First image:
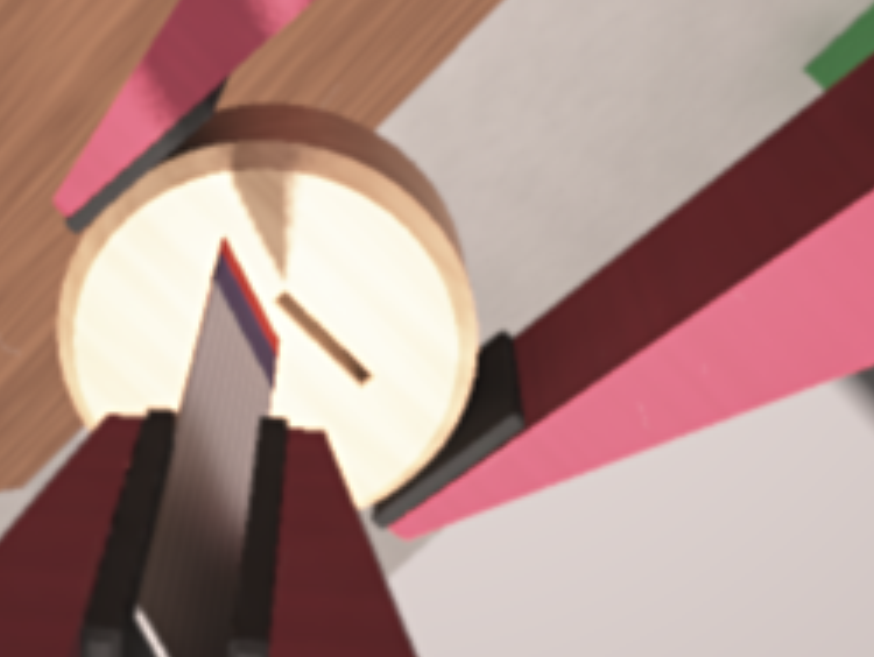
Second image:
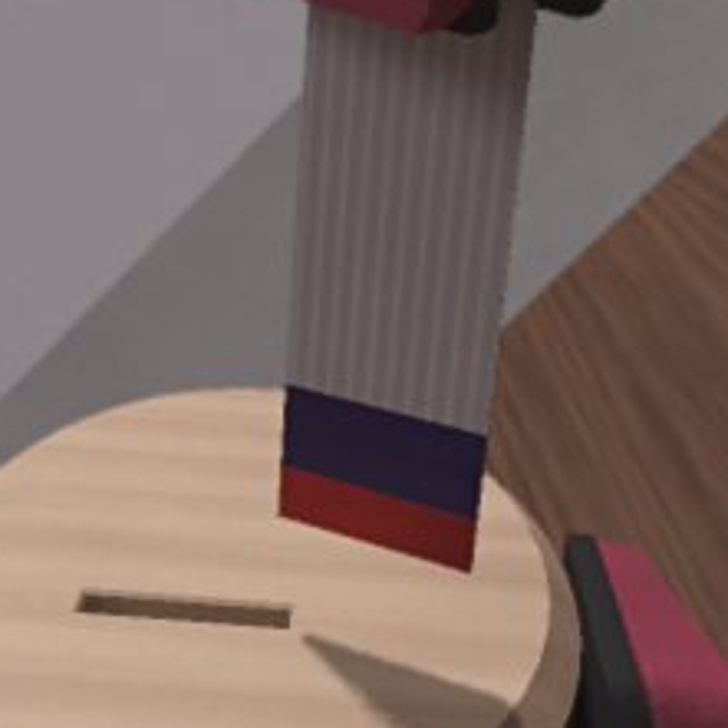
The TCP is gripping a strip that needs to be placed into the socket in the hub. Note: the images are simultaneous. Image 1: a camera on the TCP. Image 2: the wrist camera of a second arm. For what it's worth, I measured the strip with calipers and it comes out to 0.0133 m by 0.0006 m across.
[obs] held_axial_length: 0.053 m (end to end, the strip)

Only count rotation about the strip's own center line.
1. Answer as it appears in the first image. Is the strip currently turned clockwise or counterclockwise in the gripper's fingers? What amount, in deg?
29.3° counterclockwise
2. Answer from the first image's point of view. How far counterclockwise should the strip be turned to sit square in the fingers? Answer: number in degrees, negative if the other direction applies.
-29.3
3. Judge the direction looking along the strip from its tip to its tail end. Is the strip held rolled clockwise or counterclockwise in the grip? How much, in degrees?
29.3° clockwise
